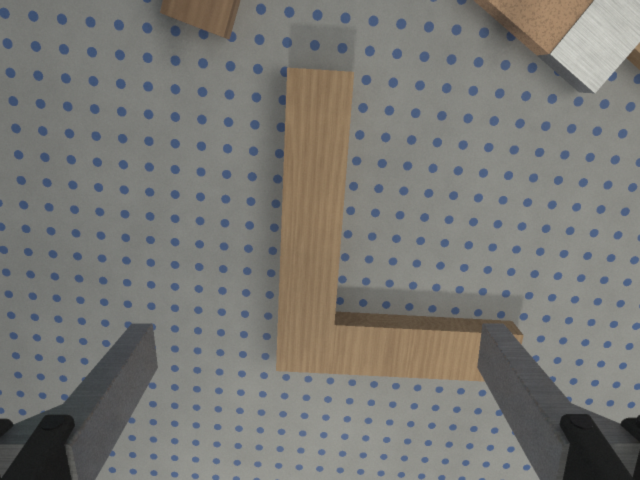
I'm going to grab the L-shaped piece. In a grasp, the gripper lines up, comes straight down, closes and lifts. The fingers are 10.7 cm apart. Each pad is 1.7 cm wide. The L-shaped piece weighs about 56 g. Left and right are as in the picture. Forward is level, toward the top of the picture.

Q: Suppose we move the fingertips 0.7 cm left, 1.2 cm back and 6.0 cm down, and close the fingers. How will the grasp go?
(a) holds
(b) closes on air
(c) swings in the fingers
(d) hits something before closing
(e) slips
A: b
